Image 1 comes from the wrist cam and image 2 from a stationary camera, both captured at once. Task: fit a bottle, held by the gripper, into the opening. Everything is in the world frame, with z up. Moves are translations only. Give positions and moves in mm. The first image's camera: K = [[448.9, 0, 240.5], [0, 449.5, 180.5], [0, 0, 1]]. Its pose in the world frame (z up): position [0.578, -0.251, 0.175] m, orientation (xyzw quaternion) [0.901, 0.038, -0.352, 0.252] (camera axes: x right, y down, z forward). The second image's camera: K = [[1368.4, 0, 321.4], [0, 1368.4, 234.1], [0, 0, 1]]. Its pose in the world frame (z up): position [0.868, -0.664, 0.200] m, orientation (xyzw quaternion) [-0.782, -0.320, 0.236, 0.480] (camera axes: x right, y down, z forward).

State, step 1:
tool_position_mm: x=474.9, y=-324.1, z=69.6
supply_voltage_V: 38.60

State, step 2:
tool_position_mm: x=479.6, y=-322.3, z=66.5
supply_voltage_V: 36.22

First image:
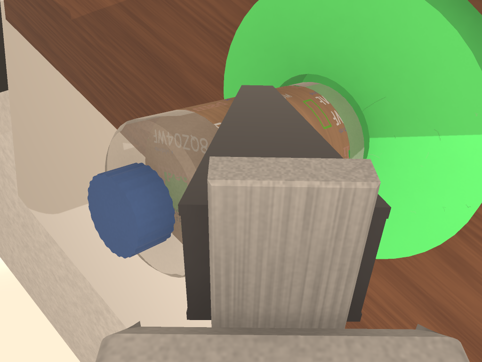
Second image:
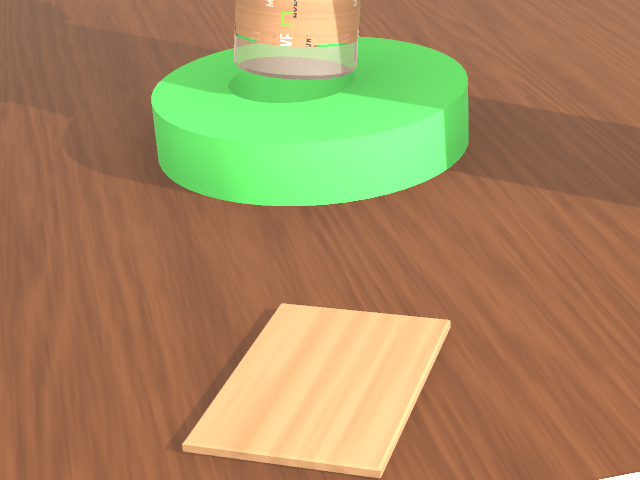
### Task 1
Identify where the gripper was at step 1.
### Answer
x=474.9, y=-324.1, z=69.6
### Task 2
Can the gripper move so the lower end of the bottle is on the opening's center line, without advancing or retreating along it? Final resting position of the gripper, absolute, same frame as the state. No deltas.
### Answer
x=476.3, y=-321.7, z=66.5
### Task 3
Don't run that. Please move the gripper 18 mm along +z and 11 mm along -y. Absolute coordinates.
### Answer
x=479.6, y=-333.3, z=84.5
